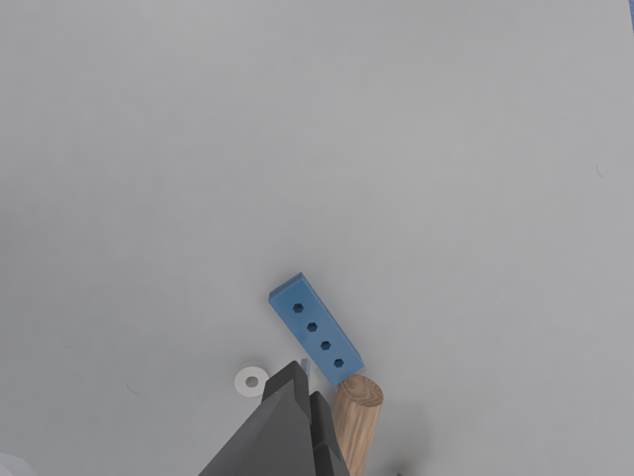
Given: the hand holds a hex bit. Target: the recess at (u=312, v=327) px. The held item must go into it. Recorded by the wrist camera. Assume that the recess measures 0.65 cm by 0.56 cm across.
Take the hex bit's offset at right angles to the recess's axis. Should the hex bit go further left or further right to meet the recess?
right
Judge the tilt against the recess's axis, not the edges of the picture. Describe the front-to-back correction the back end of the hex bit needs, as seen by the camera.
Leaning away from the camera
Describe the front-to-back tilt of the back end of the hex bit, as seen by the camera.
Leaning toward the camera
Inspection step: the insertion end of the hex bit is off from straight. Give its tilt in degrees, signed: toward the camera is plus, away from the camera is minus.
-13°
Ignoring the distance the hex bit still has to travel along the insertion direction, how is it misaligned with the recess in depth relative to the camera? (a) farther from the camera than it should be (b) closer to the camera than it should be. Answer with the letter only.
a
